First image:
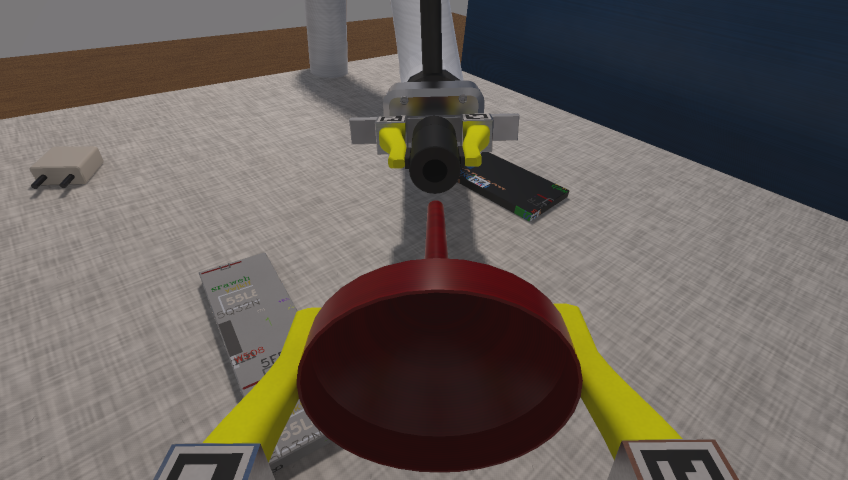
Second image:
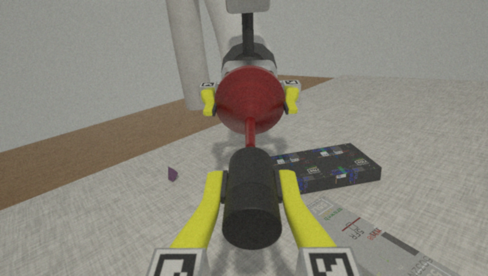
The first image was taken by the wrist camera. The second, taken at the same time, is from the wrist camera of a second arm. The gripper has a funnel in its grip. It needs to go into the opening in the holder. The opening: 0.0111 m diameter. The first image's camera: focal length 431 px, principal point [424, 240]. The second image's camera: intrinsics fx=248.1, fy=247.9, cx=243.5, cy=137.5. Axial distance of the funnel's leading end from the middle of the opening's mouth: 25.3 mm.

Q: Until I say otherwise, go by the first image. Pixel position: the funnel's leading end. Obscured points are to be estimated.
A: [435, 207]
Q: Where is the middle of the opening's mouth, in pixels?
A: [434, 171]
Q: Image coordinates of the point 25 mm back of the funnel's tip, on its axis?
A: [436, 242]
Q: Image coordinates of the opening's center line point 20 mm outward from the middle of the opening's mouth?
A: [435, 191]
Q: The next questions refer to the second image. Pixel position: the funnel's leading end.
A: [250, 147]
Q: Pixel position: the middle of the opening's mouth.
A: [250, 164]
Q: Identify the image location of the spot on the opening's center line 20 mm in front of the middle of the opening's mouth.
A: [250, 145]
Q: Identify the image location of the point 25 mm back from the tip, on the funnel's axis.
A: [250, 130]
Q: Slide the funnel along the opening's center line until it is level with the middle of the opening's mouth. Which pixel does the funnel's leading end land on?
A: [250, 171]
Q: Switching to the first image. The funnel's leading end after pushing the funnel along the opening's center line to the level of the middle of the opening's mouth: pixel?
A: [435, 180]
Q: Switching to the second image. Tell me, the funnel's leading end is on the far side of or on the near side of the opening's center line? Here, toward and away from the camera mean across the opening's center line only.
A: Far side
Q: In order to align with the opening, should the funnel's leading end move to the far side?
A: No
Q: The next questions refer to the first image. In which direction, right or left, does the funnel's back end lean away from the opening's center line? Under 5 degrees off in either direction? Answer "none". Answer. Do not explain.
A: none
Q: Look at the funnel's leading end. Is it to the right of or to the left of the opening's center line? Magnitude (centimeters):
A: 0.00 cm
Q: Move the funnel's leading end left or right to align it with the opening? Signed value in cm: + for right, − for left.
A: 0.00
